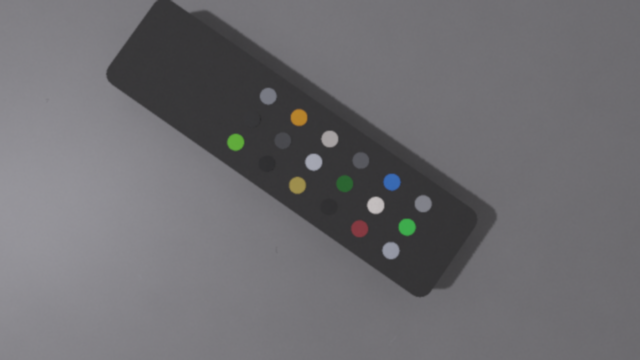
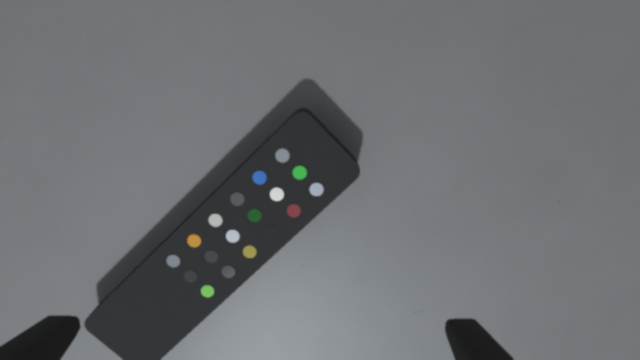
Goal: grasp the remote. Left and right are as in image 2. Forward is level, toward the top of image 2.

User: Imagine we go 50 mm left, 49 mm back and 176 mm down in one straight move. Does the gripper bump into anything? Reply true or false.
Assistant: true
